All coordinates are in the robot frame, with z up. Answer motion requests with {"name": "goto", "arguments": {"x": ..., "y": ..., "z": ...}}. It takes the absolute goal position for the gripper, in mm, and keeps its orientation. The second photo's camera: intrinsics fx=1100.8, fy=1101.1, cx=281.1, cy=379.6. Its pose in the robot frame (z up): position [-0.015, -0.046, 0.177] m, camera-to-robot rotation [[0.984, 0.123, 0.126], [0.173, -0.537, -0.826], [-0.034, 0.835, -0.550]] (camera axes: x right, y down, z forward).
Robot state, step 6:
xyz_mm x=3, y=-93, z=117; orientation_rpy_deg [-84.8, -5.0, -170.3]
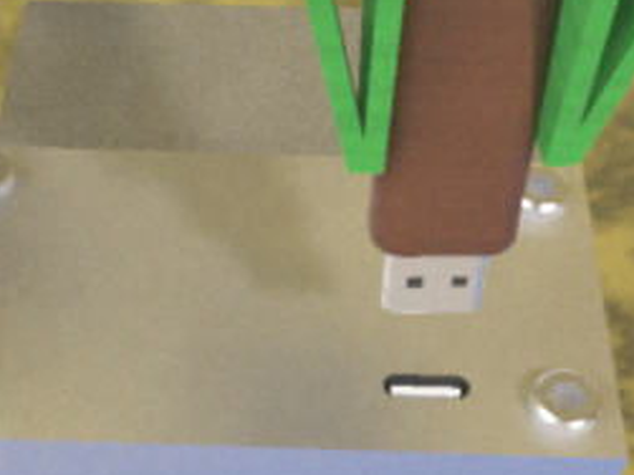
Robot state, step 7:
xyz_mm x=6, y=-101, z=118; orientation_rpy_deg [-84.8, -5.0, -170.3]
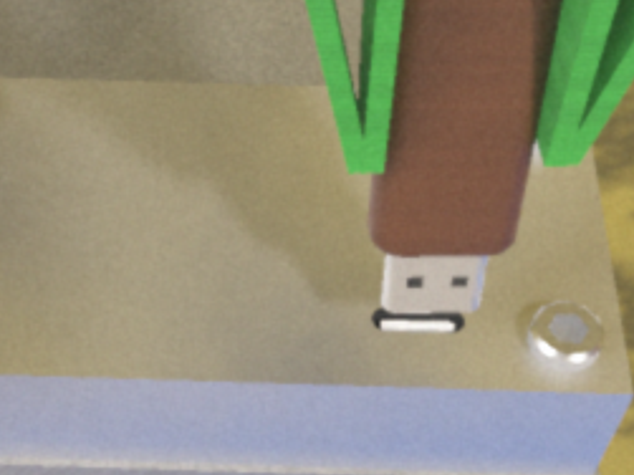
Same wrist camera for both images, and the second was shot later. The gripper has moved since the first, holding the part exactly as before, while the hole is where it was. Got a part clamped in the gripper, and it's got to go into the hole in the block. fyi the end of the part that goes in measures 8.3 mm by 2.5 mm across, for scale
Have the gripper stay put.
{"name": "goto", "arguments": {"x": 6, "y": -101, "z": 118}}
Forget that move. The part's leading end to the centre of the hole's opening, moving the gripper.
{"name": "goto", "arguments": {"x": 7, "y": -108, "z": 114}}
